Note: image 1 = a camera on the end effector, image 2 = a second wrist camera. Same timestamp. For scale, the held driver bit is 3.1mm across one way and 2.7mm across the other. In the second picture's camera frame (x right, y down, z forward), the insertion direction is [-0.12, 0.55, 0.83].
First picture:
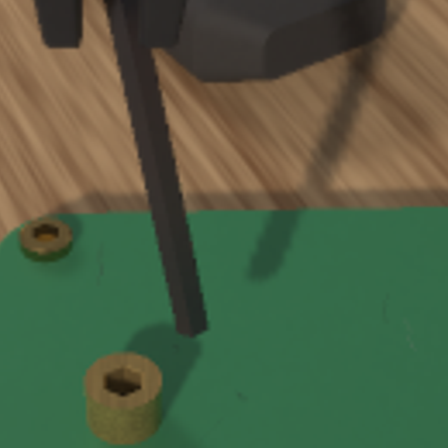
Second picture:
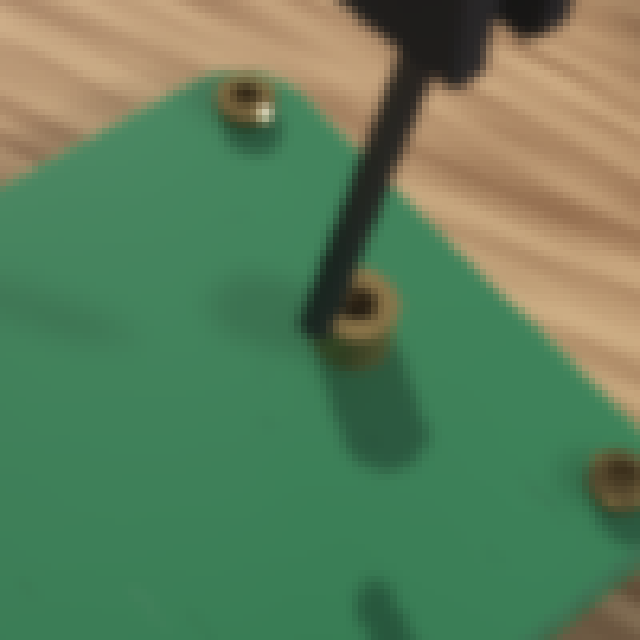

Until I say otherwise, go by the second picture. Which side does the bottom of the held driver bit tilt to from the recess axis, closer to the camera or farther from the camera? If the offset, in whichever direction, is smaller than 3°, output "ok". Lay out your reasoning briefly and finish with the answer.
Bottom at (315, 326)
20 mm back along its center line: (382, 152)
If it were straight, that would be at (335, 162)
The difference has a component of 18.9 px farther from the camera
At about 11.77 px/mm, that's 18.9 / 11.77 = 1.6 mm
Its rear end leans asin(1.6 / 20) = 5° that way, so its bottom points closer to the camera
Answer: Closer
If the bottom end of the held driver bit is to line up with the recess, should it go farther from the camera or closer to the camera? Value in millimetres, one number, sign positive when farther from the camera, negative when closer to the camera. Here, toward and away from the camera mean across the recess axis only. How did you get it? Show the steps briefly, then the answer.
The second picture: bottom at (315, 326), recess at (356, 302)
The first picture: bottom at (192, 327), recess at (123, 380)
Let g be the gap along the axis, d the offset away from the second picture's camera, and s the offset to the right in the second picture
s ≈ -2.9 mm
In the second picture it looks -2.2 mm out along the axis: 0.56 g + 0.83 d + 0.01 s = -2.2
In the first picture it looks 4.4 mm out along the axis: 0.69 g - 0.49 d + 0.53 s = 4.4
Solving: g = 4.6 mm, d = -5.7 mm
Answer: +5.7
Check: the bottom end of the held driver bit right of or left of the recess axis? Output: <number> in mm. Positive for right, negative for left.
-2.9
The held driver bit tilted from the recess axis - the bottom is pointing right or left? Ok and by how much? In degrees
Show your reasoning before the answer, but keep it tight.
Bottom at (315, 326)
20 mm back along its center line: (382, 152)
If it were straight, that would be at (335, 162)
The difference has a component of 45.2 px right
At about 15.03 px/mm, that's 45.2 / 15.03 = 3.0 mm
Its rear end leans asin(3.0 / 20) = 9° that way, so its bottom points left
Answer: Left, 9°
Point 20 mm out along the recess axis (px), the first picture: (117, 204)
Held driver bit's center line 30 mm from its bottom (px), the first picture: (129, 31)
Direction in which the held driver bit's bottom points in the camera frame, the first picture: [0.19, 0.77, 0.61]
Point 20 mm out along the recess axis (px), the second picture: (380, 144)
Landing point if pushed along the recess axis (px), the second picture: (311, 358)
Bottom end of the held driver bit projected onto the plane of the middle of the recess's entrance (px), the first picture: (192, 363)
